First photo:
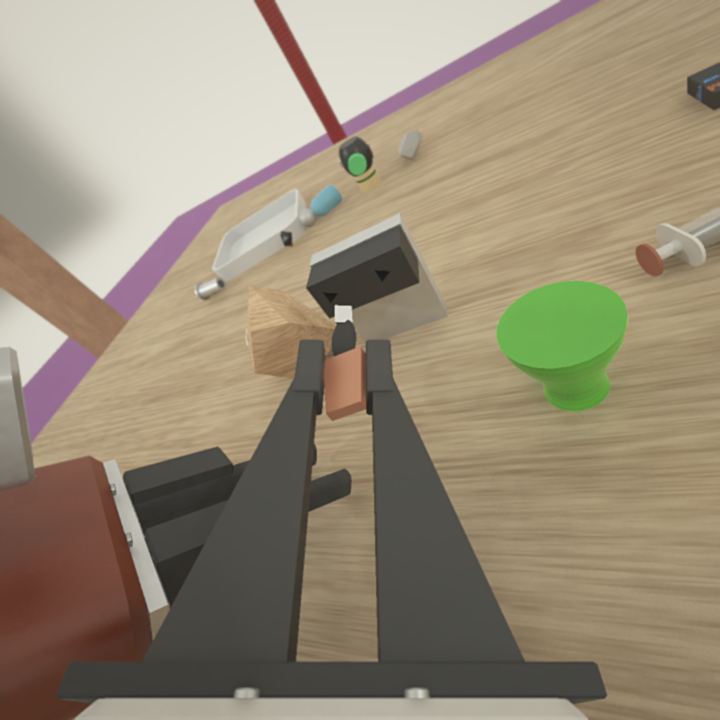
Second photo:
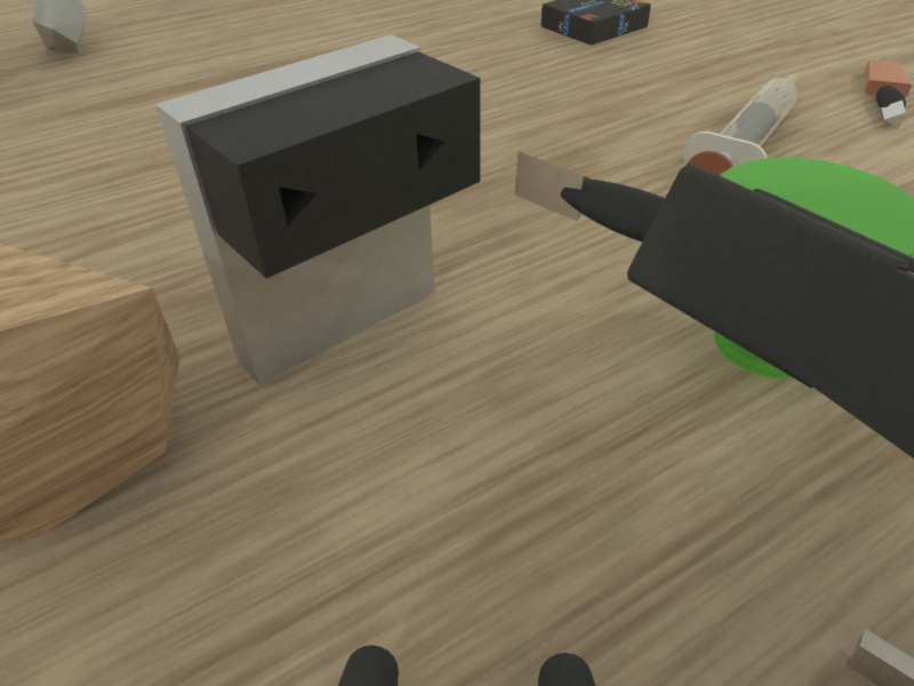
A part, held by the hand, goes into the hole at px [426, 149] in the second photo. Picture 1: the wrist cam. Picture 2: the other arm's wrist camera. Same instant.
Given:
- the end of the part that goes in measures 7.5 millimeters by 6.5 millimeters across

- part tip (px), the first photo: (342, 309)
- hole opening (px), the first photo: (382, 274)
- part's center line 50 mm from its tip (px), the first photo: (345, 389)
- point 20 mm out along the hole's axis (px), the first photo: (381, 297)
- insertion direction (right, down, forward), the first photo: [0.06, -0.70, 0.71]
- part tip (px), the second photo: (524, 169)
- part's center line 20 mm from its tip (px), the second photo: (632, 211)
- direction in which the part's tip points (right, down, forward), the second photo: [-0.74, -0.44, 0.51]
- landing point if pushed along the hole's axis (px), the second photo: (377, 94)
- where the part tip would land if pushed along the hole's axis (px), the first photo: (349, 260)
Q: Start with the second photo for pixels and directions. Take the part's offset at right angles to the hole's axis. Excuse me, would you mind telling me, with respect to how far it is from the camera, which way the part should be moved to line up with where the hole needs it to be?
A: Farther from the camera
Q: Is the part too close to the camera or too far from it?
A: Too close
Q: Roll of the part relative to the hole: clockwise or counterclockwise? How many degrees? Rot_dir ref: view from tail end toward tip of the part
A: clockwise, 4°
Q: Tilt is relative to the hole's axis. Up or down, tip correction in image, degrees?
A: Up 5°
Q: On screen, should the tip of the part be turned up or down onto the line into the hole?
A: up
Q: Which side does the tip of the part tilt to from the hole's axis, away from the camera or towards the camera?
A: towards
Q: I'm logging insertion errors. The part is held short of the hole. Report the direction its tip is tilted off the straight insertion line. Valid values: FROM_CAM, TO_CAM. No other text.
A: TO_CAM
